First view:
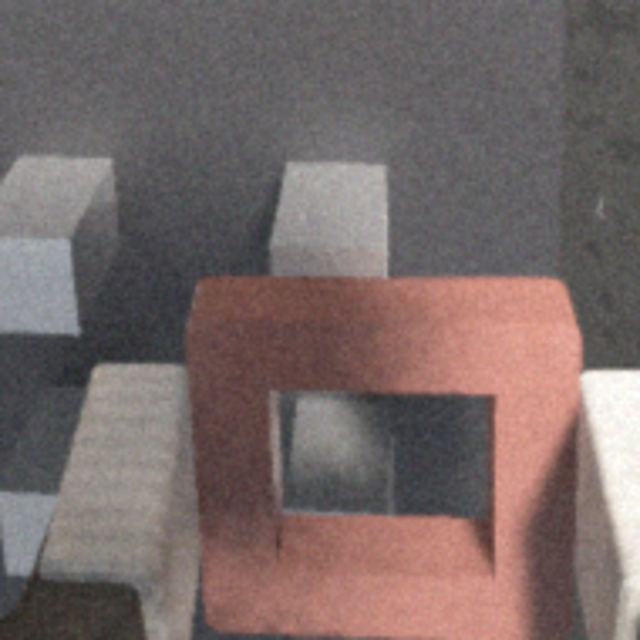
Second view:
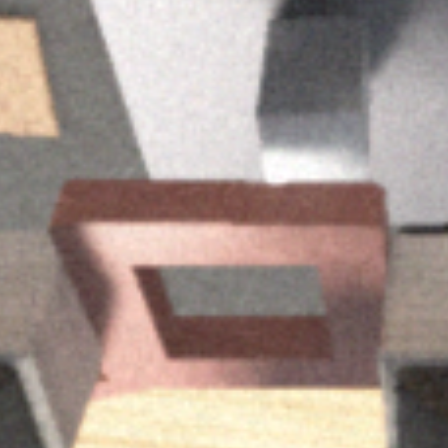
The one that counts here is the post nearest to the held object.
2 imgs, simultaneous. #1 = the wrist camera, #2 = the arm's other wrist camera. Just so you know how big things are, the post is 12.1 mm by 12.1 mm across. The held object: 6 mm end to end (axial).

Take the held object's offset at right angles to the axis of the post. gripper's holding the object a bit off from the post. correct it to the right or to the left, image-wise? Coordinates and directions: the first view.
to the left
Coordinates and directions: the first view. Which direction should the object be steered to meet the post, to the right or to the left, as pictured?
It should be steered to the left.
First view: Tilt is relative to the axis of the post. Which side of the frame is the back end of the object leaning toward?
Right
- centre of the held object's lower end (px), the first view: (382, 431)
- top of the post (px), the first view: (328, 296)
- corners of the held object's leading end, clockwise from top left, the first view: (195, 273), (567, 276), (559, 580), (215, 570)
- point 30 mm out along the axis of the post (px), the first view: (298, 559)
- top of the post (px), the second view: (313, 147)
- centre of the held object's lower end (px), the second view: (245, 270)
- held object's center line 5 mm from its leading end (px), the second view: (238, 309)
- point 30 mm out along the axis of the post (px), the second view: (294, 373)
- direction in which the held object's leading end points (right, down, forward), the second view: [0.01, -0.73, 0.69]
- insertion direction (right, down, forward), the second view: [-0.03, -0.72, 0.69]
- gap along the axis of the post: 1.73 cm
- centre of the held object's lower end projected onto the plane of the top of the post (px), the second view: (260, 148)
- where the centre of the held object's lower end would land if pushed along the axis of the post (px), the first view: (385, 299)
